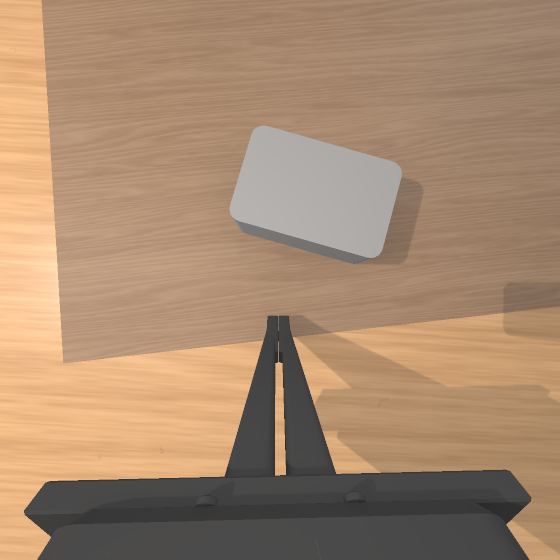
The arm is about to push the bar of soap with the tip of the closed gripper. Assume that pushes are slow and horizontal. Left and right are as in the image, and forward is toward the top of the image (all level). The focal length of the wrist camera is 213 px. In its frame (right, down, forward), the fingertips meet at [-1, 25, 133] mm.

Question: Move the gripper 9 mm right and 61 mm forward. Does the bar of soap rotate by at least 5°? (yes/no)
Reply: yes

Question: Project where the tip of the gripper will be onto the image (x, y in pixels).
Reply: [291, 225]

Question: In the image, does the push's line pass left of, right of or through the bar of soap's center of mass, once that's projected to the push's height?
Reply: Left of it

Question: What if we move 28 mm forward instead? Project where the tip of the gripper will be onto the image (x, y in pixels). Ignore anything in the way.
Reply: [278, 275]

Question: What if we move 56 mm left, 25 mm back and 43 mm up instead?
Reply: [141, 396]
